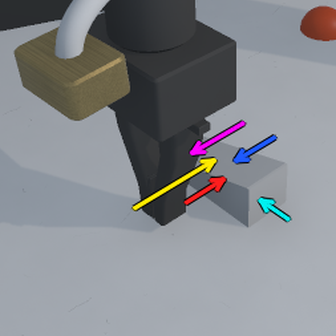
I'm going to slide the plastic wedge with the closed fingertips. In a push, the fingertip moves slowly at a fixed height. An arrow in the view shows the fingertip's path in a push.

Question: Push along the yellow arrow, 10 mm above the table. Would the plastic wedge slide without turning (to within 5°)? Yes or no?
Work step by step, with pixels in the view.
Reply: The push goes from (134, 208) to (213, 160).
In the view, it goes mostly right.
The center of mass is at (227, 174).
The push's line passes above the center of mass.
Pushing right, above the center of mass, turns it clockwise.
Answer: No
